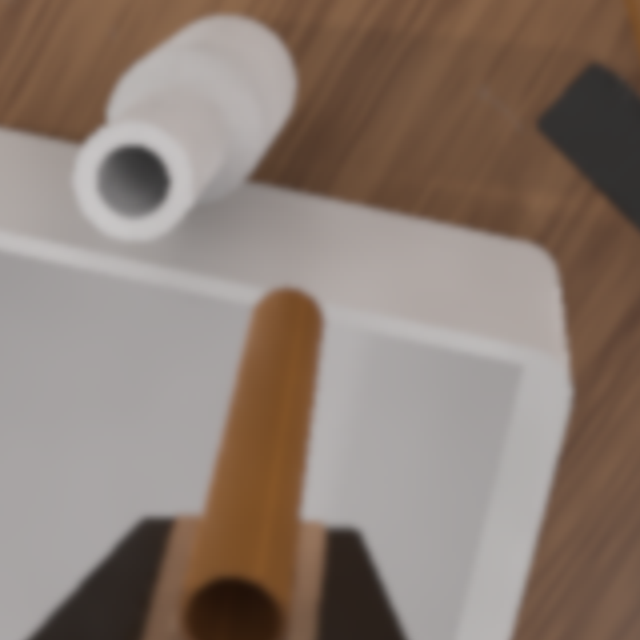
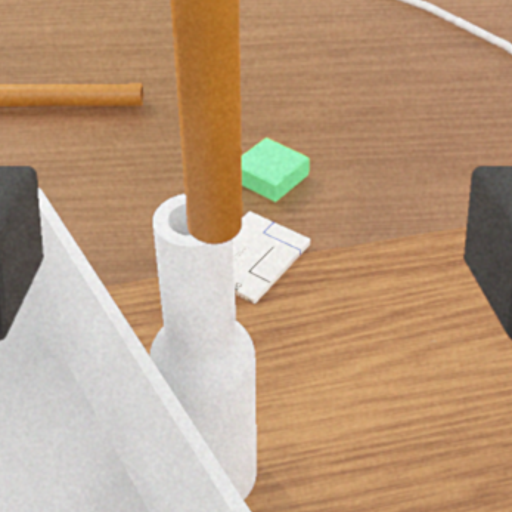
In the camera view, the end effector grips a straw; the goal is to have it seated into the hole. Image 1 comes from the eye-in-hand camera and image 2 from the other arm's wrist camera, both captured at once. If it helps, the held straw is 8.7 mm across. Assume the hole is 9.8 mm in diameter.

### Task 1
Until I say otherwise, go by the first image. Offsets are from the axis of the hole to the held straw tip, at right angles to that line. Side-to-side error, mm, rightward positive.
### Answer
22 mm
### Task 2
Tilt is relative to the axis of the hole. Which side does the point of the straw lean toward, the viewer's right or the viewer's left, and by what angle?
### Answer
The viewer's left, 3°
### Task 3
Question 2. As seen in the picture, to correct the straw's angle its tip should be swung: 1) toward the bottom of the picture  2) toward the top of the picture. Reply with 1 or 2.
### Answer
1
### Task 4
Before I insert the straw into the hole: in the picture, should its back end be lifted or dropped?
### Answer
Lifted
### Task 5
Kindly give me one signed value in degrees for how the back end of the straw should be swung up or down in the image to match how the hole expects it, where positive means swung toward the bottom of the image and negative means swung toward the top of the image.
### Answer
-2°
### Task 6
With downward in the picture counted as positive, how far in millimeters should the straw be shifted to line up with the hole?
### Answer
-12 mm
